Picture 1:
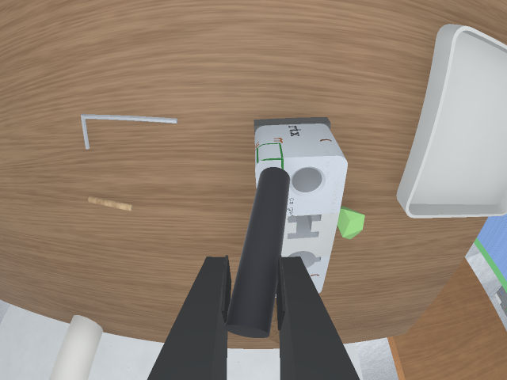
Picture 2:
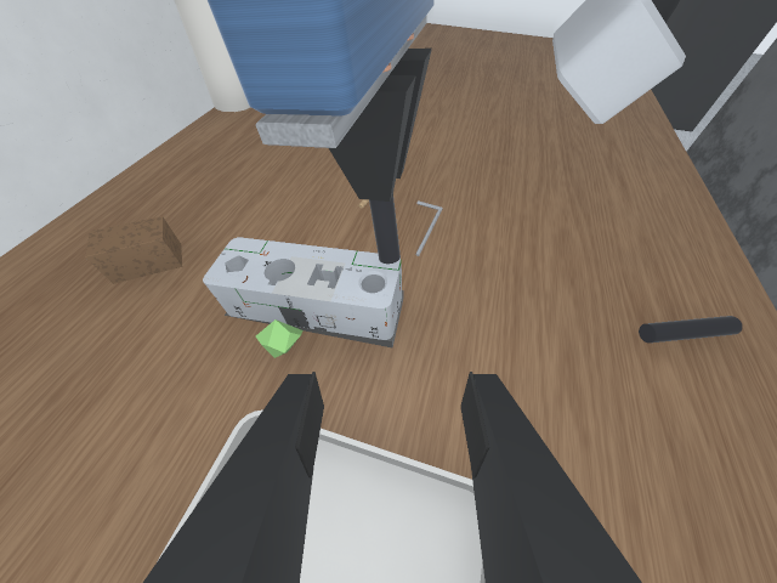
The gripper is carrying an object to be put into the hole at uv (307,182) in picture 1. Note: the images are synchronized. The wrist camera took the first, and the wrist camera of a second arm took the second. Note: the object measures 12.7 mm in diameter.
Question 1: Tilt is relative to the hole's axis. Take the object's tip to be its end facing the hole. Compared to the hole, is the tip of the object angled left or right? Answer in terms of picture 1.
Right.
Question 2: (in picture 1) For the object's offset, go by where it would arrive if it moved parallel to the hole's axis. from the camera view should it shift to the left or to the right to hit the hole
to the right
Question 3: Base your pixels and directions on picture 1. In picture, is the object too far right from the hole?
No
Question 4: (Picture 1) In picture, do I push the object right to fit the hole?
Yes
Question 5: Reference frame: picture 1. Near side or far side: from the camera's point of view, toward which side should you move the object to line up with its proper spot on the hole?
Far side
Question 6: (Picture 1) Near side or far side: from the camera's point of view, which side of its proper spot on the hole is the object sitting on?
Near side
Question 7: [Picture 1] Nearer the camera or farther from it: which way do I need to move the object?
Farther from it.
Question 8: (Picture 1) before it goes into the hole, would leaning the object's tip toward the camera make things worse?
yes
